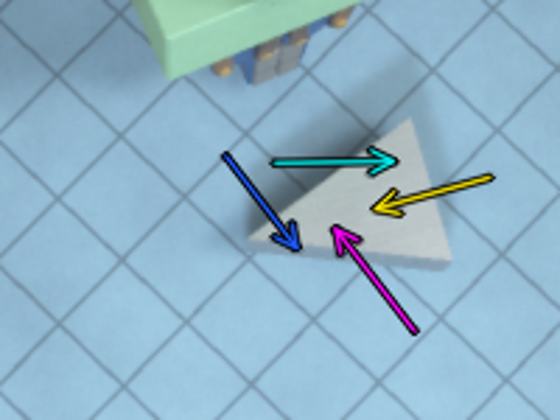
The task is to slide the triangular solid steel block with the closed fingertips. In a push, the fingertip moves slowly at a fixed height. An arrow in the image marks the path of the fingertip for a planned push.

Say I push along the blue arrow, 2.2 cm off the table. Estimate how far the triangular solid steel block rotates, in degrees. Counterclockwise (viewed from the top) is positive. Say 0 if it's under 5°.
29
